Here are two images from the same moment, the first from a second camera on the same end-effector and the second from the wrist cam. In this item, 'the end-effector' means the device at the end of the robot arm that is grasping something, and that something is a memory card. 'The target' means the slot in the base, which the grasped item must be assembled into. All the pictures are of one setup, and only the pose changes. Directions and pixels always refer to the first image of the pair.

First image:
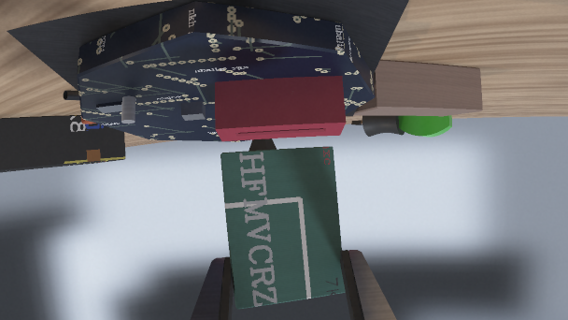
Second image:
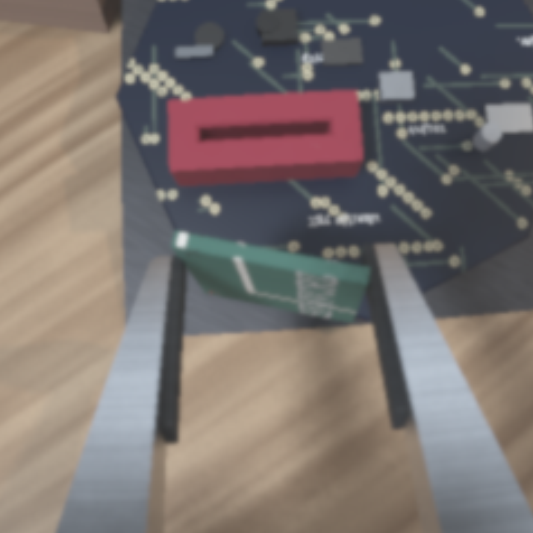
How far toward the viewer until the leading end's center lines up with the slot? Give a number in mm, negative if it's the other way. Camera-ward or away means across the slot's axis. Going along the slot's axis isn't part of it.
-32.3
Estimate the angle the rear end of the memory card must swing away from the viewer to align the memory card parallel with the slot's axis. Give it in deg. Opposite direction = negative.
-7
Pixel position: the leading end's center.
[277, 149]
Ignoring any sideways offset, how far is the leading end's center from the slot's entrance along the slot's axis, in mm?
12.8 mm

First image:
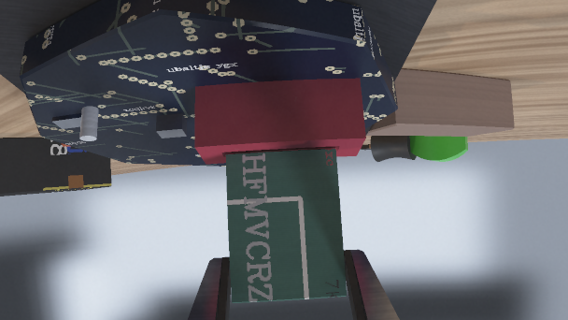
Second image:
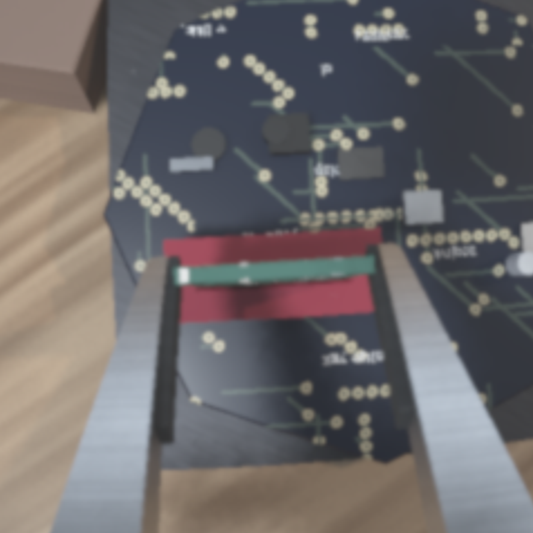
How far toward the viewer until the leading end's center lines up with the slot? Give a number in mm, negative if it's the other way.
0.0
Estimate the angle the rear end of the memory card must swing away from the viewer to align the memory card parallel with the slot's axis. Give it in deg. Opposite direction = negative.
0
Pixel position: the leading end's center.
[280, 151]
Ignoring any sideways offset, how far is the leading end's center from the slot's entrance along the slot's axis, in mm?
0.2 mm
